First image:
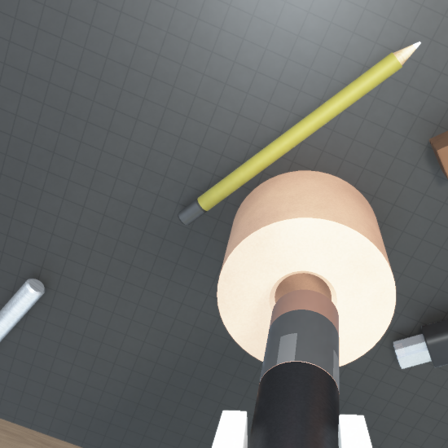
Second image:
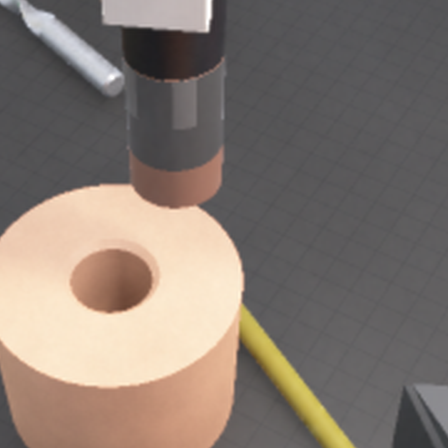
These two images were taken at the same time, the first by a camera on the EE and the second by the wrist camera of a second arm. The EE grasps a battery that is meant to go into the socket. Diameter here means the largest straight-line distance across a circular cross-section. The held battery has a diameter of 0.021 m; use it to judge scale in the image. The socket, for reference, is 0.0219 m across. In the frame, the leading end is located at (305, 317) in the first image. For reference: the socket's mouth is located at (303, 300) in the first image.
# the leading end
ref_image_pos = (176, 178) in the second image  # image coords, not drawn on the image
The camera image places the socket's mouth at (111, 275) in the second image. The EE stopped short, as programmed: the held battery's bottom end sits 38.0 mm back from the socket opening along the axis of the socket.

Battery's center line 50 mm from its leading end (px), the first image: (294, 439)
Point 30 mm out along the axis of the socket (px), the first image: (303, 348)
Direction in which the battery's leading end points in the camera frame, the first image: [0.11, -0.41, 0.90]
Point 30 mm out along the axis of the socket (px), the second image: (104, 194)
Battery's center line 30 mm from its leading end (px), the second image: (174, 68)
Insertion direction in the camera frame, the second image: [0.02, 0.56, 0.83]
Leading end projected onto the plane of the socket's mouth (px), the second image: (176, 283)
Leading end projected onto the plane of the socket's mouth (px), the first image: (304, 260)

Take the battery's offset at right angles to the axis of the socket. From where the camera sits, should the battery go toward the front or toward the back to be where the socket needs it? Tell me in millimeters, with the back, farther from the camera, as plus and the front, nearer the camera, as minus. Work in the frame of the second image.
+3.5 mm

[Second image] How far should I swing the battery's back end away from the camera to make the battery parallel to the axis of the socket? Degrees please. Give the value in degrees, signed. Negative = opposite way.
-3.5

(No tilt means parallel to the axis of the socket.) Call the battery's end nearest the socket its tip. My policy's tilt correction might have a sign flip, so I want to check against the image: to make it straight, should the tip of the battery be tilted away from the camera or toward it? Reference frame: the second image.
The tip should be tilted away from the camera.
